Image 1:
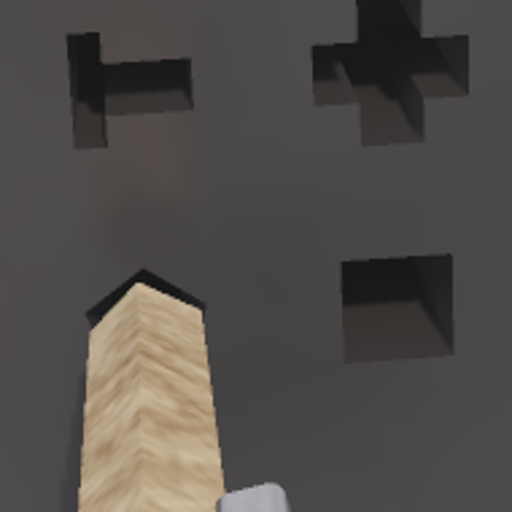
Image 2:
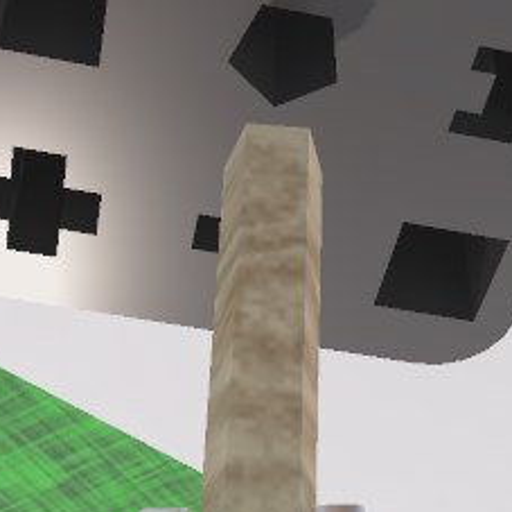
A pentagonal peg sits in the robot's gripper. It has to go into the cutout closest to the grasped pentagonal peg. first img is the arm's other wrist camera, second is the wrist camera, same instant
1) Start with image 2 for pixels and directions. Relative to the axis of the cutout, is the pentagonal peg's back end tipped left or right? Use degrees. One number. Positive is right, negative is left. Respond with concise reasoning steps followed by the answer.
Tip at (274, 157)
30 mm back along its center line: (264, 382)
If it were straight, that would be at (271, 354)
The difference has a component of 7.0 px left
At about 10.66 px/mm, that's 7.0 / 10.66 = 0.7 mm
Its back end leans asin(0.7 / 30) = 1° that way, so its tip points right
So: -1
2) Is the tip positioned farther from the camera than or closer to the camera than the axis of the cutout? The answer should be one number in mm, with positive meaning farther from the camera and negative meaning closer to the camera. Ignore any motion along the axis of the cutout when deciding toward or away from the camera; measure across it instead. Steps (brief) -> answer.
Image 2: tip at (274, 157), cutout at (286, 55)
Image 1: tip at (149, 337), cutout at (147, 326)
Let g be the gap along the axis, d the offset away from image 2's camera, and s the offset to the right in image 2
s ≈ -1.2 mm
In image 2 it looks 10.1 mm out along the axis: 0.52 g + 0.85 d + 0.01 s = 10.1
In image 1 it looks 1.0 mm out along the axis: 0.48 g - 0.86 d + 0.19 s = 1.0
Solving: g = 11.4 mm, d = 4.9 mm
So: 4.9
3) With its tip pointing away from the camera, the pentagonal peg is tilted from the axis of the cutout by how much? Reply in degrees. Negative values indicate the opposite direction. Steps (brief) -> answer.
If it were straight, the pentagonal peg would be seen about 36° from end-on
It's seen about 43° from end-on
Its back end leans 43 - 36 = 7° farther from the camera, so its tip points closer to the camera
So: -7
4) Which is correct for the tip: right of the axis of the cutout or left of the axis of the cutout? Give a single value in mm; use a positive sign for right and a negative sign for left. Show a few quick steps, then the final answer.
Tip at (274, 157), cutout at (286, 55)
Gap along the axis ≈ 11.3 mm
Pushed straight in, it lands at (275, 95)
Its miss has a component of 10.9 px left
Scale that way ≈ 9.04 px/mm
Offset = 10.9 / 9.04 = 1.2 mm
So: -1.2
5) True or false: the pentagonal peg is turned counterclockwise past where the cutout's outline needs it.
True
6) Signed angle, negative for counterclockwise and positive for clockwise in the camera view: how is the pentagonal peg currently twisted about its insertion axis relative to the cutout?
-7°
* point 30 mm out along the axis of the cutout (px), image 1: (156, 507)
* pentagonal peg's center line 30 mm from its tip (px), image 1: (154, 491)
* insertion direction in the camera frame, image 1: [-0.04, -0.21, 0.98]
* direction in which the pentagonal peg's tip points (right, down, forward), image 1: [-0.02, -0.08, 1.00]
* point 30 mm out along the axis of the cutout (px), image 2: (285, 233)
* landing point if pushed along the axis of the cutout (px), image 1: (145, 281)
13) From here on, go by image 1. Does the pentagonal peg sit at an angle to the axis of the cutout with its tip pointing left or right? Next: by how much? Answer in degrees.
0°
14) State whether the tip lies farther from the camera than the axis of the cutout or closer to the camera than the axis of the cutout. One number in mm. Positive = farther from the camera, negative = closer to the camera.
-5.0
